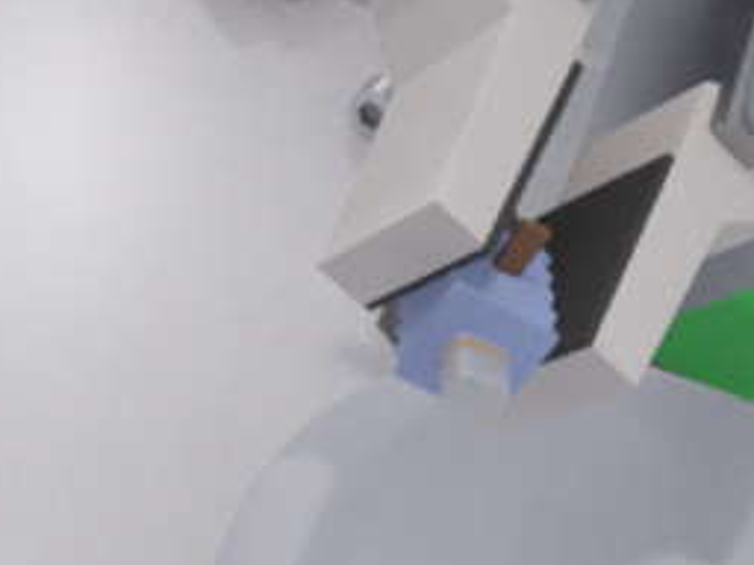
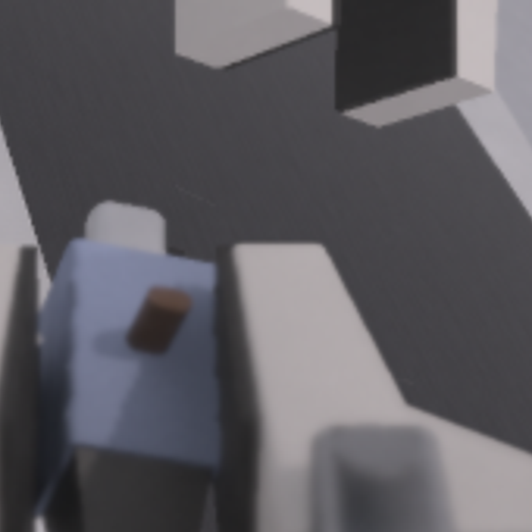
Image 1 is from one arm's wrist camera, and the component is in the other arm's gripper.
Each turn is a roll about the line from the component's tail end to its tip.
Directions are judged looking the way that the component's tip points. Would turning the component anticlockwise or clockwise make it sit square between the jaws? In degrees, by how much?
anticlockwise, 17°

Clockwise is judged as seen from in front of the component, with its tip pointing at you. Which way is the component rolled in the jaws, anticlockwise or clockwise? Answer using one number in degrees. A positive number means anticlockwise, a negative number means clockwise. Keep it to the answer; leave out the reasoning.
17

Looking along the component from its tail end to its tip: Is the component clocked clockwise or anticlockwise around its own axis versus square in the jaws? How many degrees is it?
clockwise, 17°

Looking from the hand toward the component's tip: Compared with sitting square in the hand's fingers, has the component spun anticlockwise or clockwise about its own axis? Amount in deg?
clockwise, 17°
